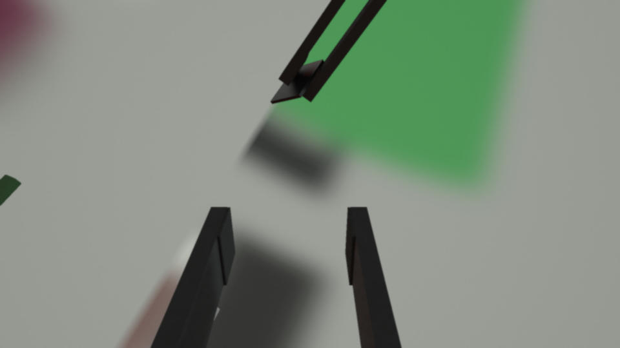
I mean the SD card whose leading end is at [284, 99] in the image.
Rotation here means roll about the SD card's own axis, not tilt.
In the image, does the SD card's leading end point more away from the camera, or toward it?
Toward
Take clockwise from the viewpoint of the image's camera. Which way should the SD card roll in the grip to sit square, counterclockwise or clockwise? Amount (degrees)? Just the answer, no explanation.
26° counterclockwise
